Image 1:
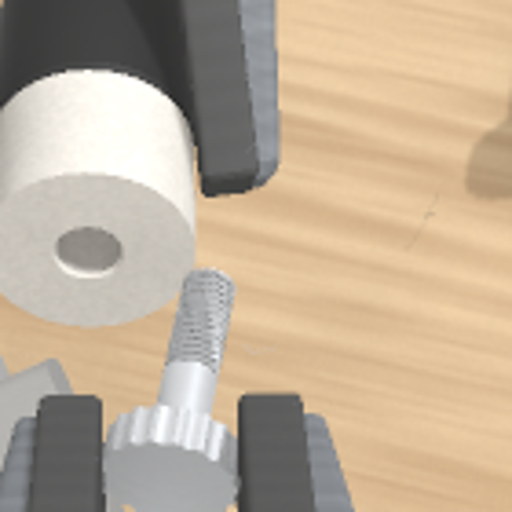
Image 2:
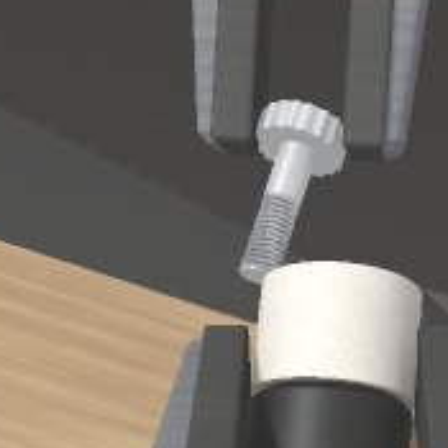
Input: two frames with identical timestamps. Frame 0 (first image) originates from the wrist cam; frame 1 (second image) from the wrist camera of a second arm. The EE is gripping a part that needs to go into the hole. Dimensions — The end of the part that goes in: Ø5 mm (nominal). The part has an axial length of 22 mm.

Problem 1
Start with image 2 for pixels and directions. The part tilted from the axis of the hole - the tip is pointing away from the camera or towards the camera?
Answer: Towards
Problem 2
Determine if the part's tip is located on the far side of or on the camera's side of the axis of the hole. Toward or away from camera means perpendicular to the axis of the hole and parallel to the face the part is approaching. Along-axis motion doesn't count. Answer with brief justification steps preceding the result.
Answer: Image 2: tip at [257, 276], hole at [342, 290]
Image 1: tip at [209, 284], hole at [88, 253]
Let g be the gap along the axis, d the offset away from image 2's camera, and s the offset to the right in image 2
s ≈ -10.6 mm
In image 2 it looks 0.8 mm out along the axis: 0.94 g - 0.33 d - 0.01 s = 0.8
In image 1 it looks 2.4 mm out along the axis: 0.7 g + 0.7 d + 0.14 s = 2.4
Solving: g = 2.0 mm, d = 3.6 mm
So: Far side
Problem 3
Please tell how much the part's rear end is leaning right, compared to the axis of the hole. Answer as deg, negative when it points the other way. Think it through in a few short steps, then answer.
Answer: Tip at [257, 276]
20 mm back along its center line: [301, 140]
If it were straight, that would be at [273, 130]
The difference has a component of 29.2 px right
At about 7.74 px/mm, that's 29.2 / 7.74 = 3.8 mm
Its rear end leans asin(3.8 / 20) = 11° that way, so its tip points left
So: 11
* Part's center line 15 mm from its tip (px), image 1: [181, 416]
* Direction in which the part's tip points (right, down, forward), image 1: [0.19, -0.82, 0.54]
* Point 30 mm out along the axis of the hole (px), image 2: [362, 69]
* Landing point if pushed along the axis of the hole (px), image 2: [255, 291]
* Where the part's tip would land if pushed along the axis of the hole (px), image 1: [209, 268]
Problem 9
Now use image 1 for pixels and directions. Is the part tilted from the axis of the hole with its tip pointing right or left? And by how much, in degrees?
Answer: 10° right
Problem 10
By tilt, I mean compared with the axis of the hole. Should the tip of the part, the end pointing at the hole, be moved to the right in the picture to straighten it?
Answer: No
